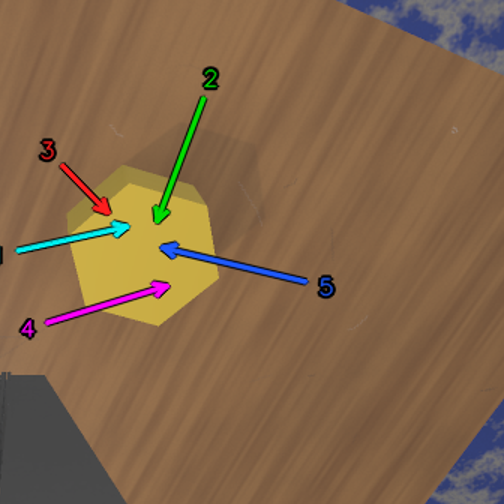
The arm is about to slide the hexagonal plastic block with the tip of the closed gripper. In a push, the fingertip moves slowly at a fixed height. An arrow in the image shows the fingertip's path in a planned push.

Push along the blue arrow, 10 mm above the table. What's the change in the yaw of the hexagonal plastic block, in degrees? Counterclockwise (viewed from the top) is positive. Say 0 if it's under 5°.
0
